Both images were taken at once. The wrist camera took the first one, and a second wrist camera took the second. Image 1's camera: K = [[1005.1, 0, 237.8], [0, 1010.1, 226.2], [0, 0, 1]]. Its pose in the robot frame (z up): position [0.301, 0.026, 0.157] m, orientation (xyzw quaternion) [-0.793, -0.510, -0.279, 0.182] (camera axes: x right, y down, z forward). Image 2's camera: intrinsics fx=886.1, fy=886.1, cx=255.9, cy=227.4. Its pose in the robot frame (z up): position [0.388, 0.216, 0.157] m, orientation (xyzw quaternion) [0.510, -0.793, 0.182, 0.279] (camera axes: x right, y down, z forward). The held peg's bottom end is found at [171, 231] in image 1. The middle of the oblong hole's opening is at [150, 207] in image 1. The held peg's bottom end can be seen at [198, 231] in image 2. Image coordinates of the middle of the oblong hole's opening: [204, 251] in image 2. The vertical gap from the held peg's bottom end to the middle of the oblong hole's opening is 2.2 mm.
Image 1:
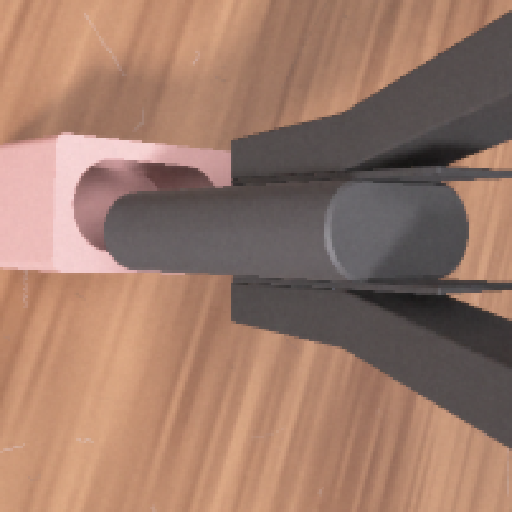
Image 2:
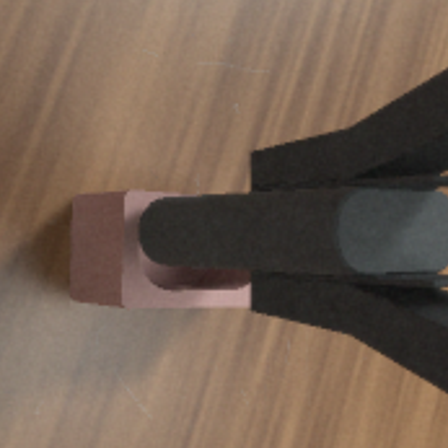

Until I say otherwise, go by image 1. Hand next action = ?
Twist the held peg 2° clockwise, as seen from its tail end. Move the held peg 4 mm up in the image and 3 mm towards the camera. Then push it straight in.
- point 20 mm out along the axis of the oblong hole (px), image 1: [218, 205]
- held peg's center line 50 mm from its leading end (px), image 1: [375, 230]
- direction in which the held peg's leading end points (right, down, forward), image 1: [-0.63, 0.01, 0.78]
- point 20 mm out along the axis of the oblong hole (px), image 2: [265, 253]
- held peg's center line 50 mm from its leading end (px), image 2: [378, 231]
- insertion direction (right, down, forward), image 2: [-0.63, 0.00, 0.78]
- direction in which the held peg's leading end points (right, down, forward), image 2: [-0.63, 0.00, 0.78]
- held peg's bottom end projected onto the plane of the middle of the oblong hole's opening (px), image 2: [192, 231]
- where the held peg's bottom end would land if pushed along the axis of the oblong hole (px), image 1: [164, 231]
